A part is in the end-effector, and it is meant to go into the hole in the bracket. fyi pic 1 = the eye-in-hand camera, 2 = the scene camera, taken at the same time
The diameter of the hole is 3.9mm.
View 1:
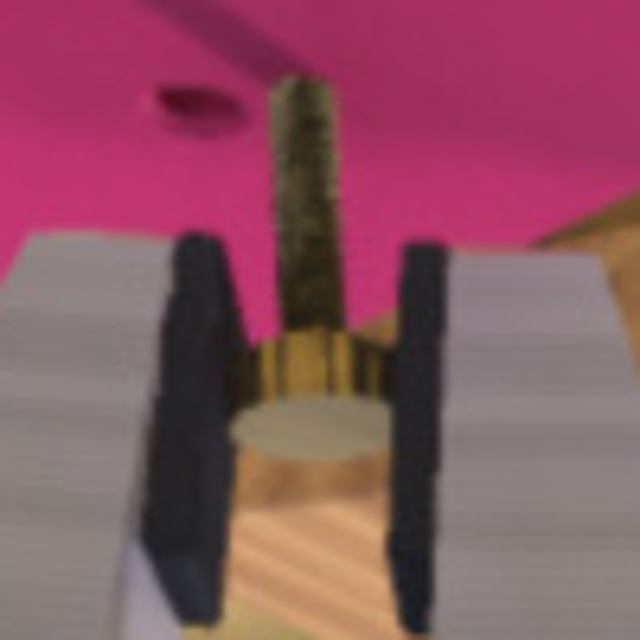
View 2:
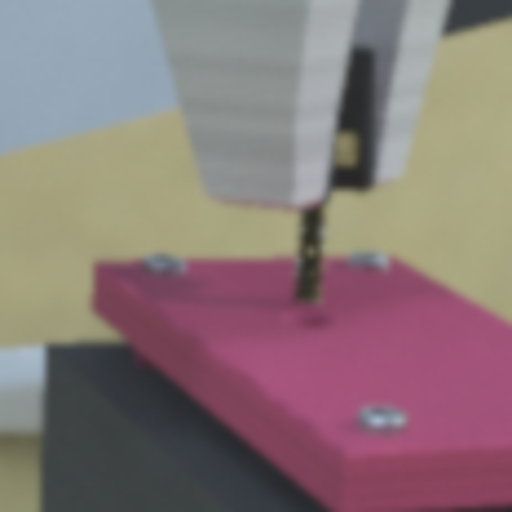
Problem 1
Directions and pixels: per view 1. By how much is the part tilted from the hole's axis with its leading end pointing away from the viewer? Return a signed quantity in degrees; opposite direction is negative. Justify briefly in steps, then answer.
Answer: Leading end at [301, 93]
10 mm back along its center line: [311, 290]
If it were straight, that would be at [285, 295]
The difference has a component of 6.4 px toward the viewer
At about 9.24 px/mm, that's 6.4 / 9.24 = 0.7 mm
Its tail end leans asin(0.7 / 10) = 4° that way, so its leading end points away from the viewer
=> +4

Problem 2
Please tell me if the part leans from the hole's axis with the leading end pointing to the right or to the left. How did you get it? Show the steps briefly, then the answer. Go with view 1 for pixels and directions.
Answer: Leading end at [301, 93]
10 mm back along its center line: [311, 290]
If it were straight, that would be at [285, 295]
The difference has a component of 25.0 px to the right
At about 24.23 px/mm, that's 25.0 / 24.23 = 1.0 mm
Its tail end leans asin(1.0 / 10) = 6° that way, so its leading end points to the left
=> Left

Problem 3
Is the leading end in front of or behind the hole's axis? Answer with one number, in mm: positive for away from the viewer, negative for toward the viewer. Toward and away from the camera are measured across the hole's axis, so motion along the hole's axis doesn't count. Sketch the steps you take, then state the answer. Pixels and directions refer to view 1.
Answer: View 1: leading end at [301, 93], hole at [194, 113]
View 2: leading end at [306, 301], hole at [307, 319]
Let g be the gap along the axis, d the offset away from view 1's camera, and s the offset to the right in view 1
s ≈ 4.7 mm
In view 1 it looks -1.5 mm out along the axis: 0.88 g + 0.47 d - 0.01 s = -1.5
In view 2 it looks -0.2 mm across the axis (right is positive): 0.8 d + 0.6 s = -0.2
Solving: g = 0.4 mm, d = -3.8 mm
=> -3.8
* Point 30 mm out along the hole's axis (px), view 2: [327, 3]
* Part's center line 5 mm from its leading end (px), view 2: [310, 250]
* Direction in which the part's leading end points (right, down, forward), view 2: [-0.09, 0.99, 0.13]
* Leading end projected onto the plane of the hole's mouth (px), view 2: [306, 304]
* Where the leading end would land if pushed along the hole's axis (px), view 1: [302, 86]

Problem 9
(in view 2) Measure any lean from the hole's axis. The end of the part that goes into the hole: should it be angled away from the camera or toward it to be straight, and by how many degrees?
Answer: Away from the camera, 7°

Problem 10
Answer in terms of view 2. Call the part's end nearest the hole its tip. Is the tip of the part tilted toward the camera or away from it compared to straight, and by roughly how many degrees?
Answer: Toward the camera, 7°
